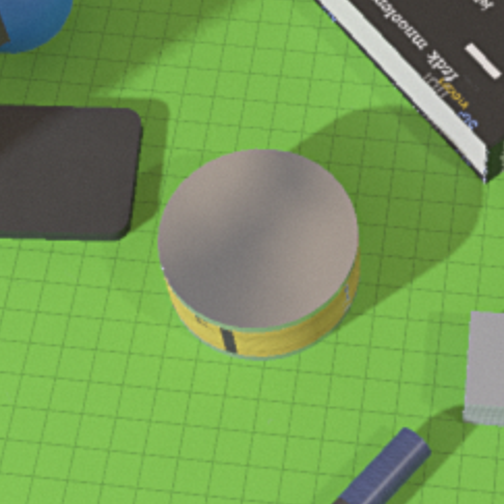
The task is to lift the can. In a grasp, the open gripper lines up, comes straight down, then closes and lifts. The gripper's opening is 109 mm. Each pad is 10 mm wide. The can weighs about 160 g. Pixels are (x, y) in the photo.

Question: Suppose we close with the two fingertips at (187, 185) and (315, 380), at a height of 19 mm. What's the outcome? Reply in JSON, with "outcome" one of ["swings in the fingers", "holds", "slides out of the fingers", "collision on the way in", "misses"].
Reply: {"outcome": "holds"}
